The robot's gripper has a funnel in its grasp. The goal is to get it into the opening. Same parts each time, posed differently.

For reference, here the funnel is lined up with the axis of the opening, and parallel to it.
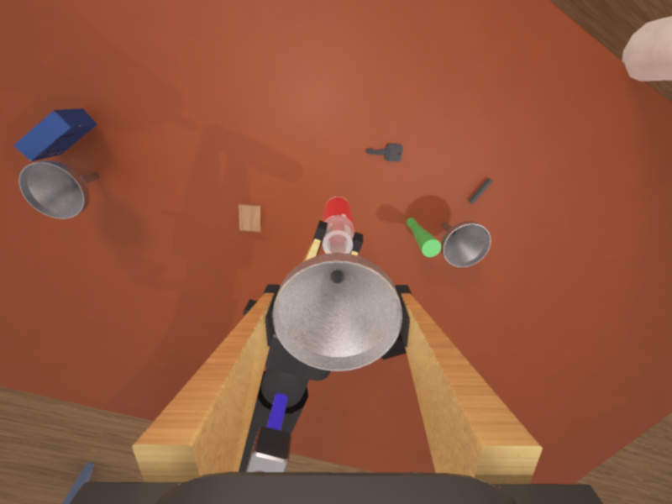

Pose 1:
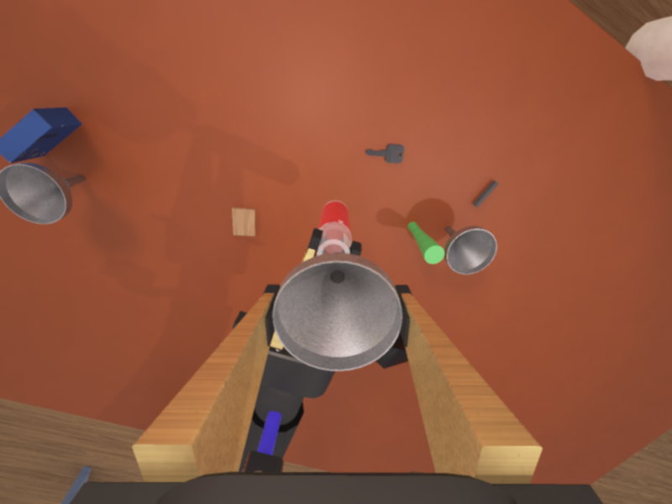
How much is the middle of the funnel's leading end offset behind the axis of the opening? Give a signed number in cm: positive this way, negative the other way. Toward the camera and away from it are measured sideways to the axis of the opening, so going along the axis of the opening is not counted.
0.0
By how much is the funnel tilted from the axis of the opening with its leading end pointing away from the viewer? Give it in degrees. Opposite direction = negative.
0
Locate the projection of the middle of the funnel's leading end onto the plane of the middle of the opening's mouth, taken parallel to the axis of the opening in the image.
(337, 255)

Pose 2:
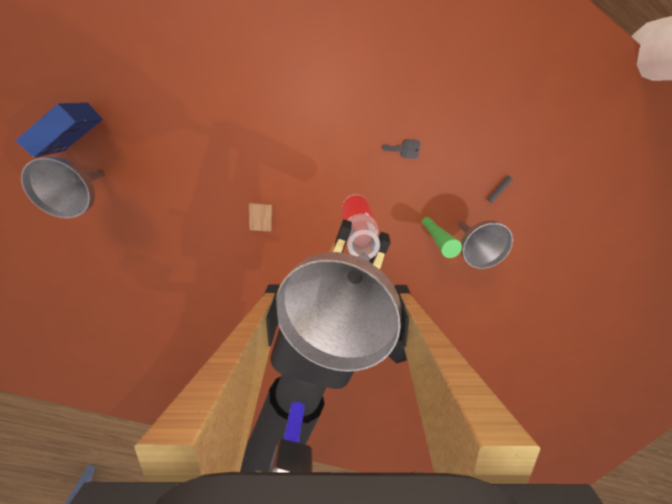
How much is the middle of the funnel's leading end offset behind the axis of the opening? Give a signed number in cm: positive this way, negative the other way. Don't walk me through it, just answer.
0.5
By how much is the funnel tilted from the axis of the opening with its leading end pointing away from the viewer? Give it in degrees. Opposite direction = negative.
3
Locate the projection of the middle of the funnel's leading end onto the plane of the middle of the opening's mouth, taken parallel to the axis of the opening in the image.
(362, 252)

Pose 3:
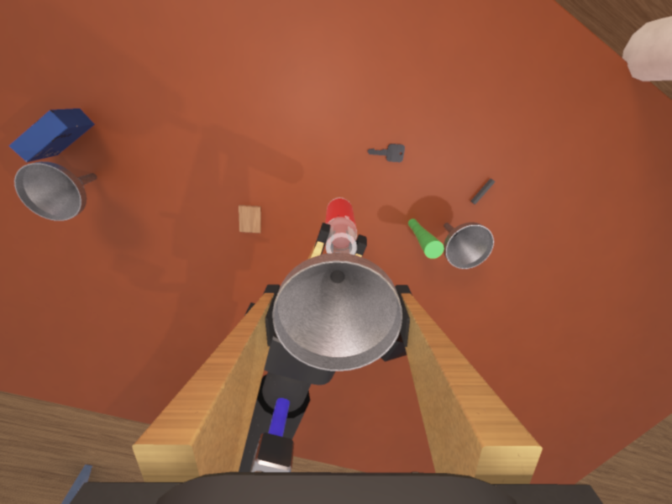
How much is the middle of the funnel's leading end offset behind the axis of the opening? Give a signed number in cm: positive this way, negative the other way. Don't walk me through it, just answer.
0.0
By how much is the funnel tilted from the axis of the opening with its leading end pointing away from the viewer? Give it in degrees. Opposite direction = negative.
0
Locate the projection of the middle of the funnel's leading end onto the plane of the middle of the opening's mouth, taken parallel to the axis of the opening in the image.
(337, 247)

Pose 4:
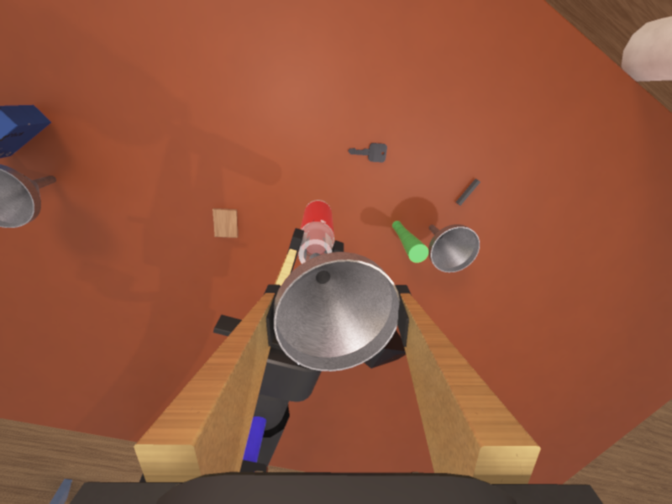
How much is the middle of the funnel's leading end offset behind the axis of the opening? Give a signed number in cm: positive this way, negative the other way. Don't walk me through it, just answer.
0.2
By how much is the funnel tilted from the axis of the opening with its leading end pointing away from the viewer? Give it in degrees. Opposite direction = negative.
1
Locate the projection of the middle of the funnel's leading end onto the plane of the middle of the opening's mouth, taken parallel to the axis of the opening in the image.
(315, 258)

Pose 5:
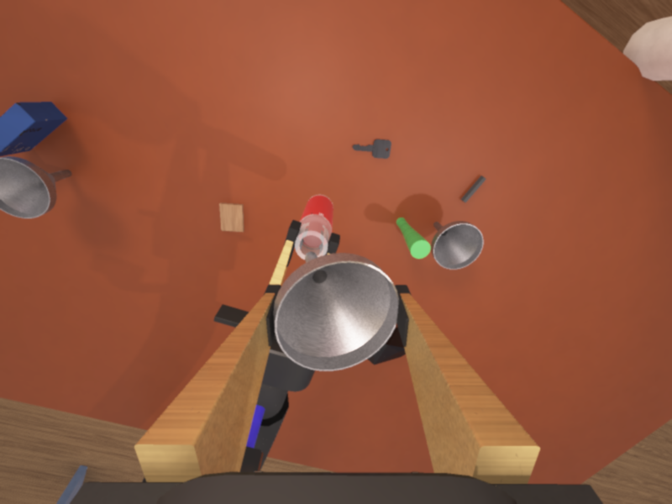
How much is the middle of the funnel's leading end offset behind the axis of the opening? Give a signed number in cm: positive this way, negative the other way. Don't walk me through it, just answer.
0.5
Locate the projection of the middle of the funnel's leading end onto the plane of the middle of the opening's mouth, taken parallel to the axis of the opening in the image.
(311, 252)

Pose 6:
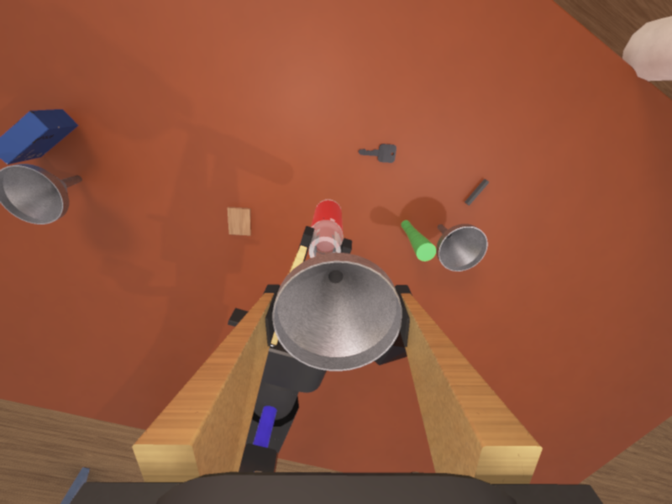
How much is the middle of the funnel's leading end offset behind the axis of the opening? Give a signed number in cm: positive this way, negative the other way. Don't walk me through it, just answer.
-0.1
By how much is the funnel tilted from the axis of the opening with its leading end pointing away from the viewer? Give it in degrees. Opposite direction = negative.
0
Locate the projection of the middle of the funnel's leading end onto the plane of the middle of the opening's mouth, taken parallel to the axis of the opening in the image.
(334, 251)

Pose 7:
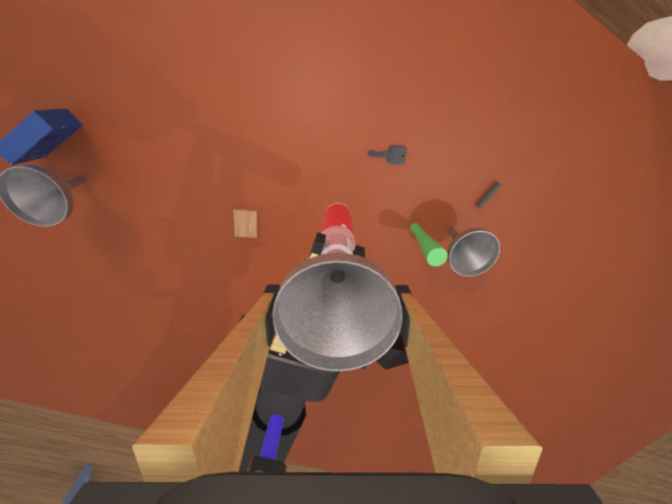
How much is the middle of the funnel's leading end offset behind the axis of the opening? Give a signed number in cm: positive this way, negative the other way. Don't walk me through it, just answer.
-0.2
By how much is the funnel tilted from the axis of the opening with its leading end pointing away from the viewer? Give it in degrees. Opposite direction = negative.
0
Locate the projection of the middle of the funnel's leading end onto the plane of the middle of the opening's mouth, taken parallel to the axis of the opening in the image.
(337, 256)
